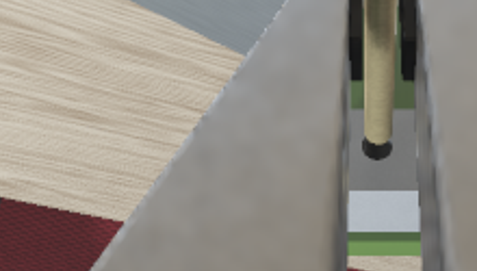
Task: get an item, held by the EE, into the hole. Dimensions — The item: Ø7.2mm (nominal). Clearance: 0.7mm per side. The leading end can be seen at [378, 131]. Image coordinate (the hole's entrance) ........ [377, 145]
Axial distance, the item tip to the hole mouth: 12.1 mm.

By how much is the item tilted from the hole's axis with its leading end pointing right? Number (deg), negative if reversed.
0
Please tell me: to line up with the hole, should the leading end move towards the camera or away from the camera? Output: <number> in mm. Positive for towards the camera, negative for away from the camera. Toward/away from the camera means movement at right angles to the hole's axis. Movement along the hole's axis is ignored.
-3
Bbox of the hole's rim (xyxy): [361, 132, 392, 159]
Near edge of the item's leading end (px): [378, 144]
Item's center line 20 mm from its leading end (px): [379, 85]
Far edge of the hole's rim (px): [377, 132]
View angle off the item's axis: 33°
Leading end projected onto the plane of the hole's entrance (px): [378, 156]
